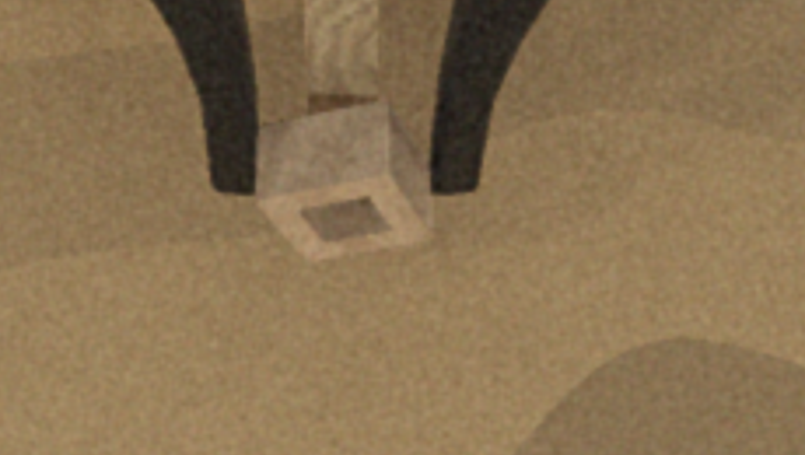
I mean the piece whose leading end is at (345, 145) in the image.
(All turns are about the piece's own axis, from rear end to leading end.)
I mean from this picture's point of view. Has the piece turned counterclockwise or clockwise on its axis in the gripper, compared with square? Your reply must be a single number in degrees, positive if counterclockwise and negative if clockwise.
22
